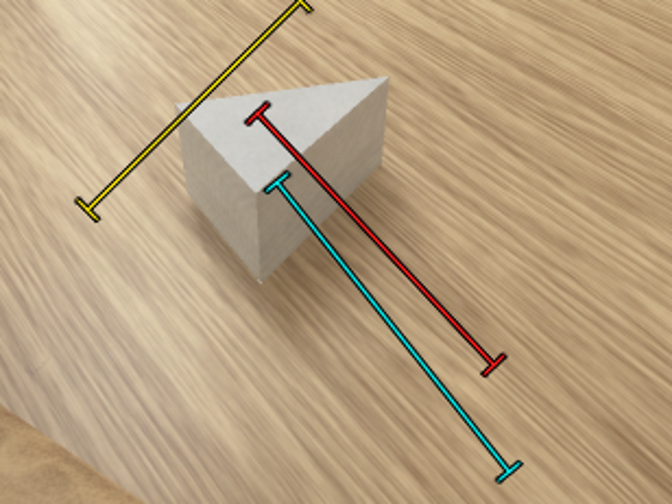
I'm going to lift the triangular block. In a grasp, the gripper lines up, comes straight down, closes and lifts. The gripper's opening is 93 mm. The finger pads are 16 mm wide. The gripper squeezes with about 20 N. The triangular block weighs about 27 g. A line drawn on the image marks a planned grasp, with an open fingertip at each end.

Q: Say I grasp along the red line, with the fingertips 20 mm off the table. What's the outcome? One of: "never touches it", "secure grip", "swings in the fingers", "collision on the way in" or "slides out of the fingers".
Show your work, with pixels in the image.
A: Open fingertips: [257, 113] and [493, 365]
Way in: clear.
The fingers overlap it by 10 mm from their tips.
Width at the pads: 32 mm
Once gripped, the pads press on it about 20° from head-on.
Weight: about 27 g
Center of mass: [277, 167], 3 mm horizontally from the middle of where it's gripped
The pads can hold that.
Answer: secure grip
